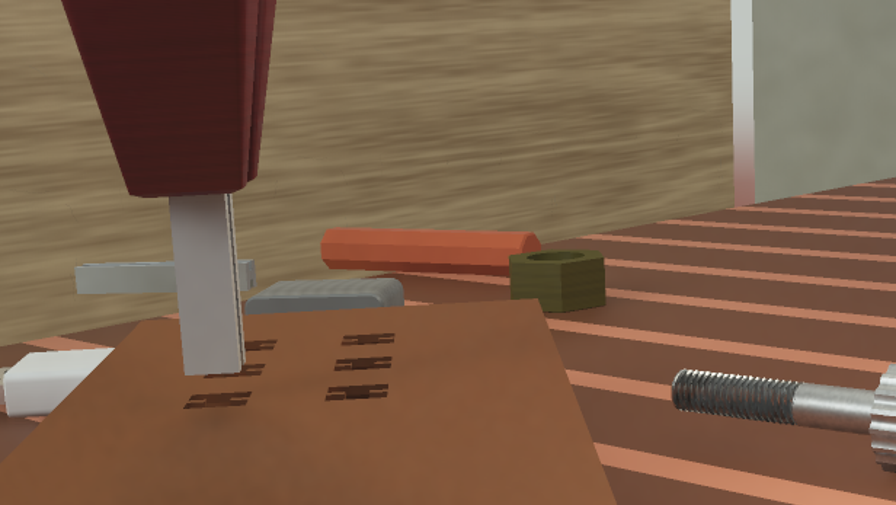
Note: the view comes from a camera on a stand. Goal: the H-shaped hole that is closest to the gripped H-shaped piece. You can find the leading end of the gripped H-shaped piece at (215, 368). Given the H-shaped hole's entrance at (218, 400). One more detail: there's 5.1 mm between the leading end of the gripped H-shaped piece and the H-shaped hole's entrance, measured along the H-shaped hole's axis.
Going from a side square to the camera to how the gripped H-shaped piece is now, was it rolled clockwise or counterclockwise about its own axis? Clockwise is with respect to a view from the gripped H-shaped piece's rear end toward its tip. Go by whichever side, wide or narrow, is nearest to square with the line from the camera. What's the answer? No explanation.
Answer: clockwise
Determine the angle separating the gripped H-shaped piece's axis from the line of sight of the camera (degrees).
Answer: 79°
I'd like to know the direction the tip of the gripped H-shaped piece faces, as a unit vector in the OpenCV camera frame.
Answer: [0.05, 0.98, 0.22]
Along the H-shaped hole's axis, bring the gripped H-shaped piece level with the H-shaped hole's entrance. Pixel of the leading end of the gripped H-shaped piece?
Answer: (218, 399)
